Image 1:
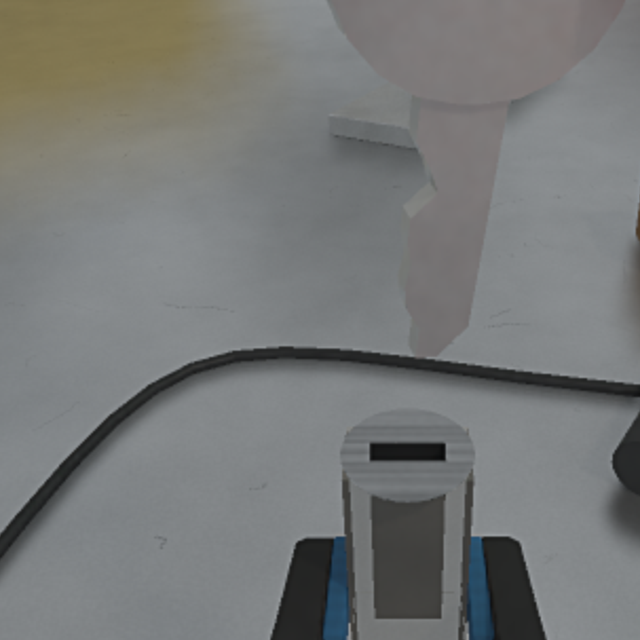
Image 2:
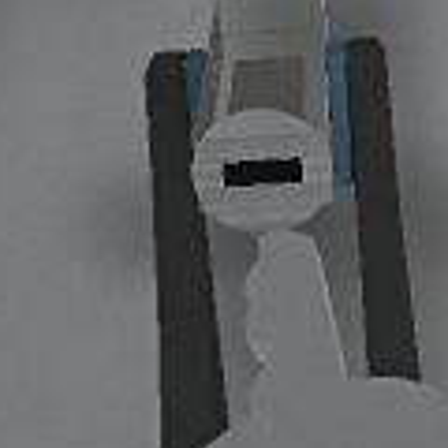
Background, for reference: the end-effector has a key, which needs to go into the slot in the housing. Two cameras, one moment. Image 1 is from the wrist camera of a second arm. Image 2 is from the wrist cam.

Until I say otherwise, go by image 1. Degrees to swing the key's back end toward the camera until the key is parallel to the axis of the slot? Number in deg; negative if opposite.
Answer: 0.0
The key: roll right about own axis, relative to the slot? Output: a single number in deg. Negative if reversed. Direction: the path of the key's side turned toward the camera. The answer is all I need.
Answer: 16.1
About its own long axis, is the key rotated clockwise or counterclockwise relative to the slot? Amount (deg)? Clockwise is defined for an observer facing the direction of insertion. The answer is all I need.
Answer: counterclockwise, 16.1°
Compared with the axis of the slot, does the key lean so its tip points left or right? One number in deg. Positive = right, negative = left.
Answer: -6.5
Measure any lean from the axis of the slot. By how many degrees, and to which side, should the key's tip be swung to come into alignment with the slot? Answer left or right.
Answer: 6.5 degrees, right
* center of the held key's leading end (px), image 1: (422,349)
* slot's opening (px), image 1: (407,452)
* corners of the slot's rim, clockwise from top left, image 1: (370,443), (445,442), (446,461), (369,461)
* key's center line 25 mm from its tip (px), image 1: (465,65)
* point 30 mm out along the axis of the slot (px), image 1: (406,155)
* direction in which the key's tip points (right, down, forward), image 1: [-0.11, 0.85, 0.51]
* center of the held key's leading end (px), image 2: (273,242)
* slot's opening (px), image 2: (262,172)
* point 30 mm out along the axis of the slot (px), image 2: (248,372)
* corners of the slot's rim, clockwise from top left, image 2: (221,162), (301,156), (303,182), (224,187)
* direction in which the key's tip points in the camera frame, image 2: [-0.13, -0.38, 0.92]
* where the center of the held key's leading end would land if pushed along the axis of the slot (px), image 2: (277,173)
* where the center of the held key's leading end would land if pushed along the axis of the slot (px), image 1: (421,453)
